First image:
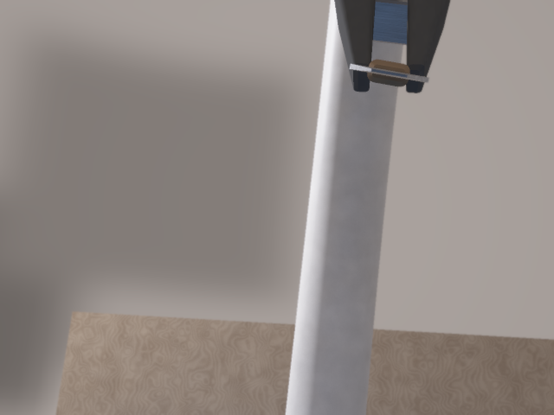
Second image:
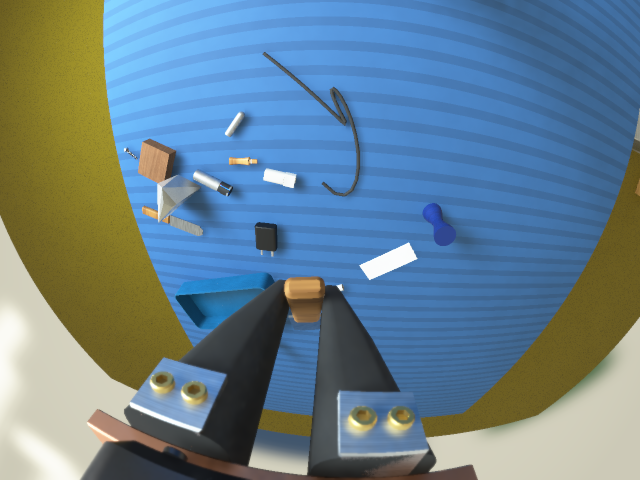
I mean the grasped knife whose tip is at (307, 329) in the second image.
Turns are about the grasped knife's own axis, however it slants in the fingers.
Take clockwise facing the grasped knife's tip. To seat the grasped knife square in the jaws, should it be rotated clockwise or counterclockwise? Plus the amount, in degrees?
9 degrees counterclockwise
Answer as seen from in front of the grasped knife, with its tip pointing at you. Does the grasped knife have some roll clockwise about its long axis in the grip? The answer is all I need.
Yes
